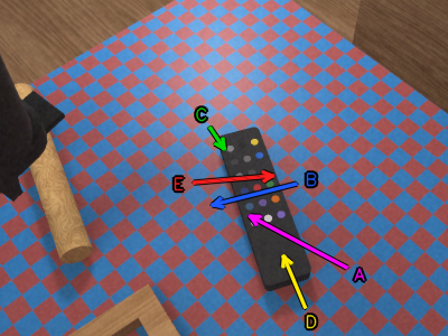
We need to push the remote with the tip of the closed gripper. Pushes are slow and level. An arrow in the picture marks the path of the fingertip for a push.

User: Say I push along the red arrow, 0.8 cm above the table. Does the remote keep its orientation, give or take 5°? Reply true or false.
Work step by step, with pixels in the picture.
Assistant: The push goes from (194, 182) to (272, 175).
In the picture, it goes mostly right.
The center of mass is at (261, 203).
The push's line passes above the center of mass.
Pushing right, above the center of mass, turns it clockwise.
Answer: false
